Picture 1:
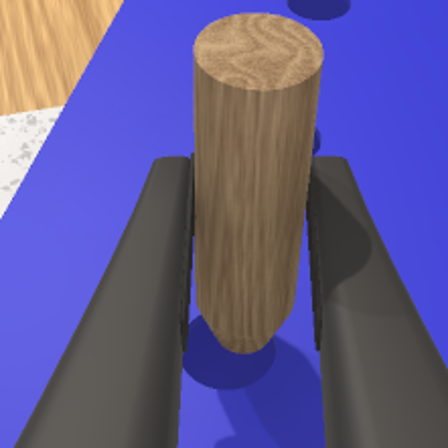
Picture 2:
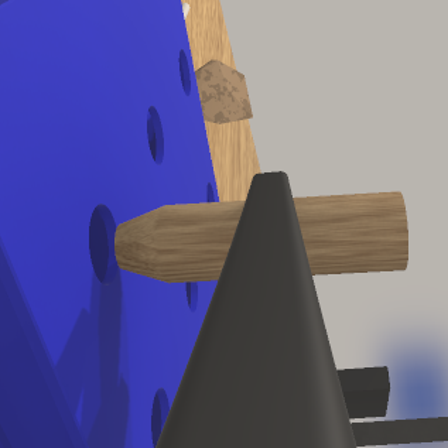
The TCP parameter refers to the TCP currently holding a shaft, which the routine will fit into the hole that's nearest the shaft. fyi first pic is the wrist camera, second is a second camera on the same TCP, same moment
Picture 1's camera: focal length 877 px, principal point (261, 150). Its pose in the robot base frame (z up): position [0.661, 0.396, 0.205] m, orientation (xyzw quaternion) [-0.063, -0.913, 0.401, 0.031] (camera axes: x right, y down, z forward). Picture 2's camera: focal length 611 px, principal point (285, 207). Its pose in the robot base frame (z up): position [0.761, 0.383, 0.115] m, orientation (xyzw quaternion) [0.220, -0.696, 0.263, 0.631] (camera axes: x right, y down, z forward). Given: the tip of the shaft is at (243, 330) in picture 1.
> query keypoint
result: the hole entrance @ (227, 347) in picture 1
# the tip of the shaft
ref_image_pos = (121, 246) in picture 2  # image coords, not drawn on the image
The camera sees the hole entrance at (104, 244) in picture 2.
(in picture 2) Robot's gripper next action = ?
Move the shaft 0.1 cm up in the image and 0.3 cm towards the camera. Then slide it straight in.
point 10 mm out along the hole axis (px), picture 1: (226, 315)
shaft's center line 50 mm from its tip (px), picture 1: (254, 134)
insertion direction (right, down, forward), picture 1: [-0.01, 0.74, 0.68]
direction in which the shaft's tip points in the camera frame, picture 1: [-0.05, 0.74, 0.68]
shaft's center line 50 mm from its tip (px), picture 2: (333, 234)
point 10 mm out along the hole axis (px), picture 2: (147, 240)
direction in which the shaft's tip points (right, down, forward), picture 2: [-1.00, 0.06, 0.04]
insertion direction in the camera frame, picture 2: [-0.99, 0.09, 0.07]
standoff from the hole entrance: 0.3 cm
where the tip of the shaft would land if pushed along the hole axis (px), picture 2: (110, 247)
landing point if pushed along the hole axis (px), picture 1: (243, 338)
